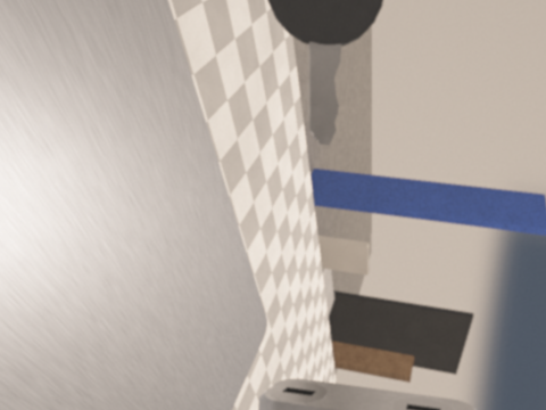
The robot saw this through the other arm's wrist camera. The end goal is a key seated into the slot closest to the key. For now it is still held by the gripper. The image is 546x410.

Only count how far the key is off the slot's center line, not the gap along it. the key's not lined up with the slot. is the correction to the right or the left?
to the left
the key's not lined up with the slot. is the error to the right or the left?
to the right
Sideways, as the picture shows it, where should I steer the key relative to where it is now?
Further left
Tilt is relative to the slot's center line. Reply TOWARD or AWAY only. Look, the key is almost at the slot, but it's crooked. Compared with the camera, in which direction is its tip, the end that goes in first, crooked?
AWAY
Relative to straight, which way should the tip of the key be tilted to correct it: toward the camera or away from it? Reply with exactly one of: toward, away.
toward
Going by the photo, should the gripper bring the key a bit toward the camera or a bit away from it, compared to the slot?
A bit toward the camera, 2.8 mm.
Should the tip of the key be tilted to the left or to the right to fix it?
The tip should be tilted to the left.
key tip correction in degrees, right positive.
-2.9
